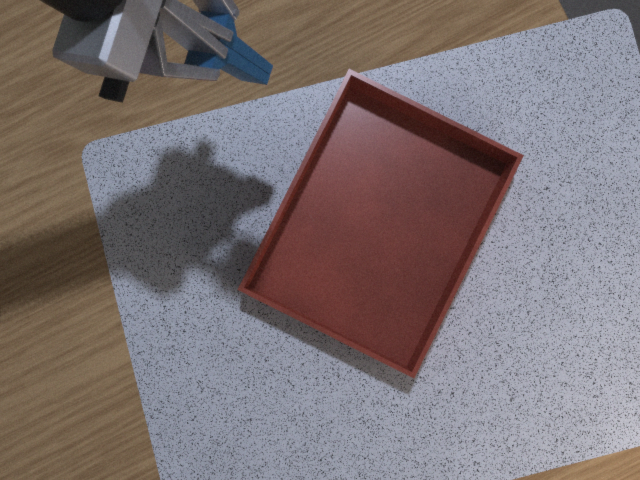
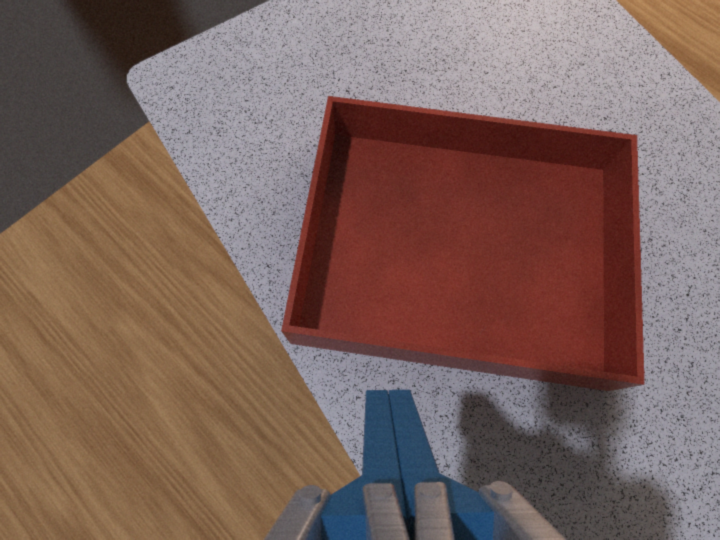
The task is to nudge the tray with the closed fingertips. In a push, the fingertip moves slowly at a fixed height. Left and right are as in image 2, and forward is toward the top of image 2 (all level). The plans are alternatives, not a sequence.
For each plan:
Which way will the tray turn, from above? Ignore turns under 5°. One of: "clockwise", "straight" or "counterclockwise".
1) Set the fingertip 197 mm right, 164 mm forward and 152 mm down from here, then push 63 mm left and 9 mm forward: counterclockwise
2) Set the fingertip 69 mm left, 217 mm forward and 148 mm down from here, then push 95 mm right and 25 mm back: clockwise
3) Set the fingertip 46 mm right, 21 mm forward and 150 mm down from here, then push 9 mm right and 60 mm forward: straight
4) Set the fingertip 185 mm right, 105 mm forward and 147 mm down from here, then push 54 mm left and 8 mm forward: straight
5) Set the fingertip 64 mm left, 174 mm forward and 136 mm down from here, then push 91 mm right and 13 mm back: clockwise
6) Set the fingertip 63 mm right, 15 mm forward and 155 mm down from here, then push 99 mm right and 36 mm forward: counterclockwise
